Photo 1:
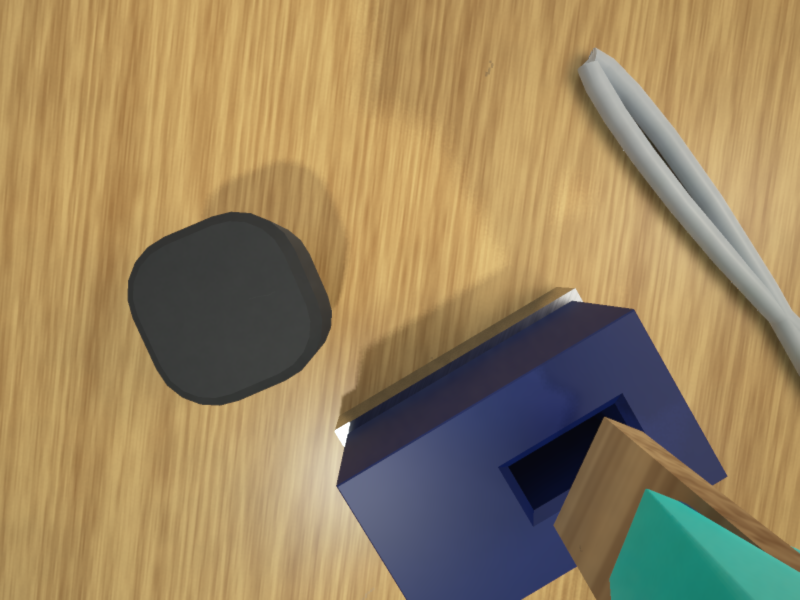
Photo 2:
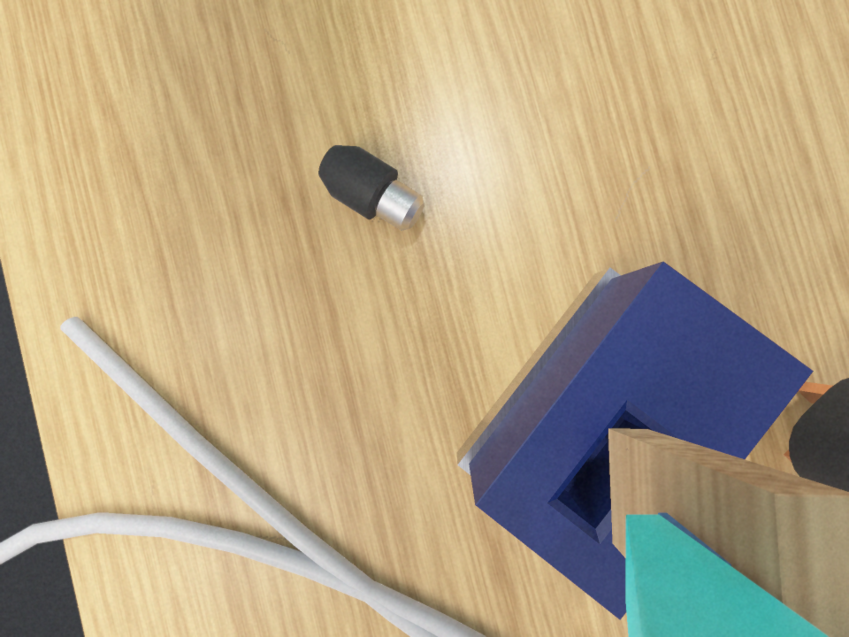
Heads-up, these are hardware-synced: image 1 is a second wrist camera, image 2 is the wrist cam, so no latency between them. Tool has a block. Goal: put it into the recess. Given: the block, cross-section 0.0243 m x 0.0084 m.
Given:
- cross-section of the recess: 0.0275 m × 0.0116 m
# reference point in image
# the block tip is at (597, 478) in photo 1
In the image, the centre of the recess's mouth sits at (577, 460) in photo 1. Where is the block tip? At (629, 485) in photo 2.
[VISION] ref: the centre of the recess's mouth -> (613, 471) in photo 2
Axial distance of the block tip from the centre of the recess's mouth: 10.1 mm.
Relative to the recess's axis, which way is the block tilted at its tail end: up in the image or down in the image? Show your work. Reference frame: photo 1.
Leading end at (597, 478)
10 mm back along its center line: (620, 505)
If it were straight, that would be at (620, 500)
The difference has a component of 4.5 px down in the image
At about 5.47 px/mm, that's 4.5 / 5.47 = 0.8 mm
Its tail end leans asin(0.8 / 10) = 5° that way, so its leading end points up in the image
Answer: down
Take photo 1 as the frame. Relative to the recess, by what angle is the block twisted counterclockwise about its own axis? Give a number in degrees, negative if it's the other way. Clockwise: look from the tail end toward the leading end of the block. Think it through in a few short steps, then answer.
Across its leading end, its midline runs from (571, 531) to (623, 423)
Matched to the recess, that would run from (543, 508) to (651, 448)
So it's rolled about 38° counterclockwise
Answer: 38
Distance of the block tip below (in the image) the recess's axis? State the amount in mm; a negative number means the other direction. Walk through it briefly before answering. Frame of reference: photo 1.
Leading end at (597, 478), recess at (577, 460)
Gap along the axis ≈ 10.1 mm
Pushed straight in, it lands at (577, 460)
Its miss has a component of 0.0 px up in the image
Scale that way ≈ 4.51 px/mm
Offset = 0.0 / 4.51 = 0.0 mm
Answer: 0.0
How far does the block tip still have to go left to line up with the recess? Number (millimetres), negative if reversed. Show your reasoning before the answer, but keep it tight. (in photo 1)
Leading end at (597, 478), recess at (577, 460)
Gap along the axis ≈ 10.1 mm
Pushed straight in, it lands at (577, 460)
Its miss has a component of 0.1 px right
Scale that way ≈ 4.52 px/mm
Offset = 0.1 / 4.52 = 0.0 mm
Answer: 0.0
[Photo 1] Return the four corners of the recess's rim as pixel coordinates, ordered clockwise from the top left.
(510, 470), (618, 405), (644, 450), (536, 514)
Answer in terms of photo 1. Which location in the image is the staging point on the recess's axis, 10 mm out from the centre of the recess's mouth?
(596, 478)
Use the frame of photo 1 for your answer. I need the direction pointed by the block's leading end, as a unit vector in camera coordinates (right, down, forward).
[-0.03, -0.13, 0.99]
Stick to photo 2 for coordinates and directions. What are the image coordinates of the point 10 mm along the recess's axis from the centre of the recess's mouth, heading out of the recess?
(629, 485)
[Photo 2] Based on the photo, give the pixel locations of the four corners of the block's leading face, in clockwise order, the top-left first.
(607, 428), (647, 429), (652, 544), (612, 543)
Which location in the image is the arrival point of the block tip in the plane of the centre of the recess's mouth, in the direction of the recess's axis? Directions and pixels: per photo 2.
(613, 471)
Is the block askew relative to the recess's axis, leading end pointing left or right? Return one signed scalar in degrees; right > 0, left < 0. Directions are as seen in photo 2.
1
